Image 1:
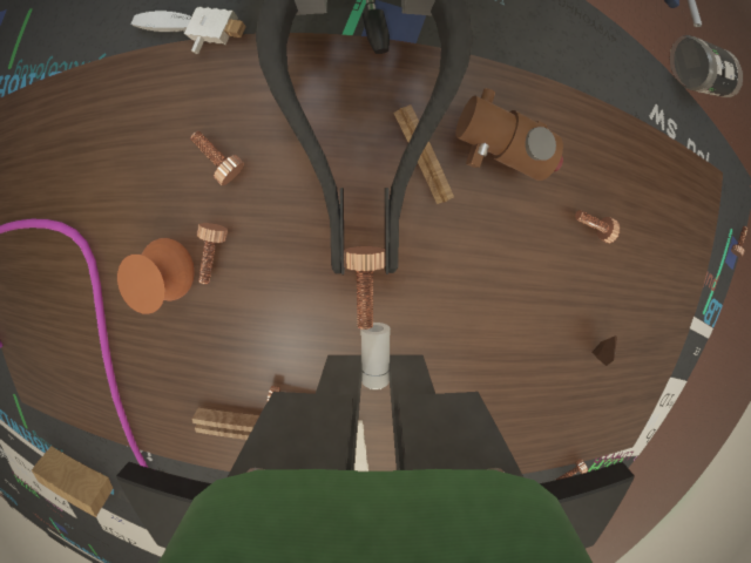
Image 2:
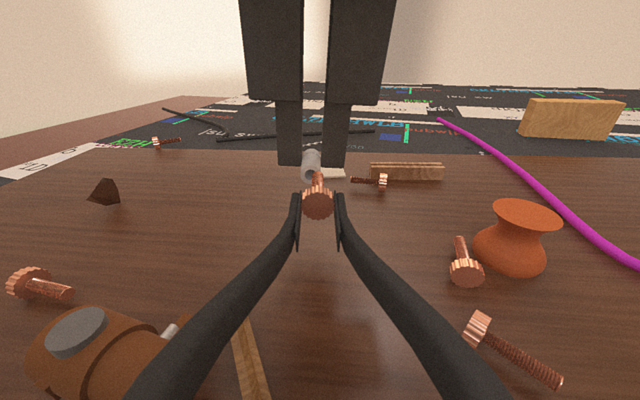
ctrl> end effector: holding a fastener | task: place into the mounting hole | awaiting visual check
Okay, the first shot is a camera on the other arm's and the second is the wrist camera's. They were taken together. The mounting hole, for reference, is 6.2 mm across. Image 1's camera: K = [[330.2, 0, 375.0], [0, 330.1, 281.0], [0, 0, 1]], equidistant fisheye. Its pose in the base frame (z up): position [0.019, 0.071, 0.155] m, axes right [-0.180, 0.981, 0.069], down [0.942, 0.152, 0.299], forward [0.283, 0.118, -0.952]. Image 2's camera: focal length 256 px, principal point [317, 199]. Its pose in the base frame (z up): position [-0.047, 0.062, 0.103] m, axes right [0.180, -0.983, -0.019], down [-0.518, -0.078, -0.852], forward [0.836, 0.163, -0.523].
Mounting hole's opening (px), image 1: [375, 328]
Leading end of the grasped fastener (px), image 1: [365, 326]
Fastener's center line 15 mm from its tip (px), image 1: [364, 287]
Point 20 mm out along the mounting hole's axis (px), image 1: [375, 275]
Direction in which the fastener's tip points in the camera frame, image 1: [0.00, 0.96, 0.29]
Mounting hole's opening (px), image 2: [310, 174]
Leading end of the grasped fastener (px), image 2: [317, 176]
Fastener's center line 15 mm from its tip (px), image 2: [317, 190]
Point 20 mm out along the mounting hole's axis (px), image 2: [309, 195]
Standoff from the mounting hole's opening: 0.8 mm
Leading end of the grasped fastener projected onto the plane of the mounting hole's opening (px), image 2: [317, 175]
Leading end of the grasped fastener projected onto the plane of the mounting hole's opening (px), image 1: [365, 328]
